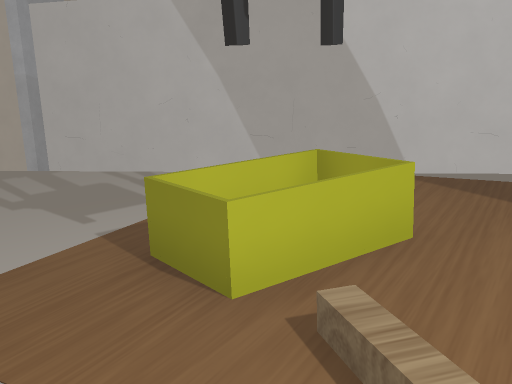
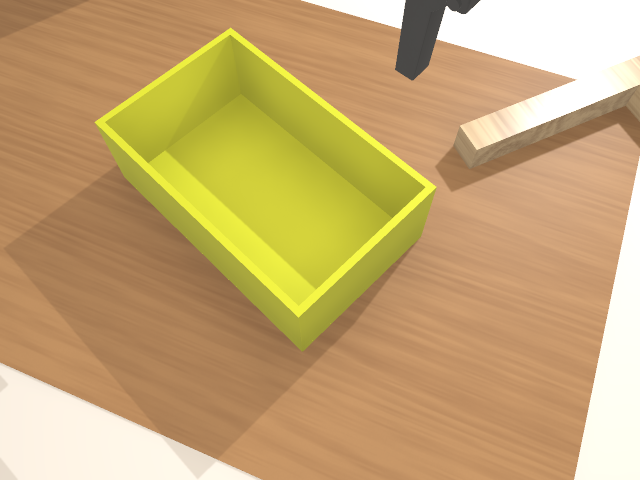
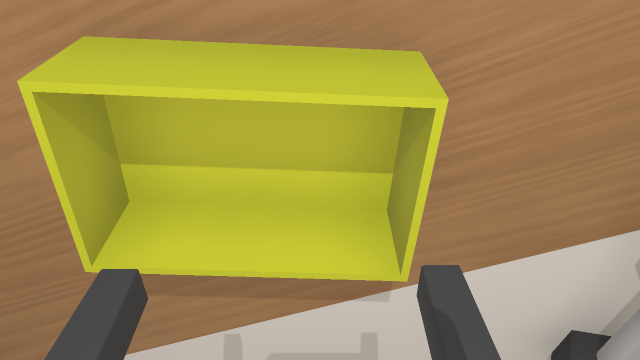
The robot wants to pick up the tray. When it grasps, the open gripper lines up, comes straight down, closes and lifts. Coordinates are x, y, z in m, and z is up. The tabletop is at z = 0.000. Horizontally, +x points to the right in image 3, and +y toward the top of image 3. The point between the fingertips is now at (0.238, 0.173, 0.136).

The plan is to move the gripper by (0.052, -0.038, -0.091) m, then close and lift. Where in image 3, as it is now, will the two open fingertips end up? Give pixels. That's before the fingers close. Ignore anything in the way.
(339, 190) and (483, 188)

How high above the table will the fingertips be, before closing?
0.045 m

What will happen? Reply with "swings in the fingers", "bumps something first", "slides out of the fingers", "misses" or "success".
success
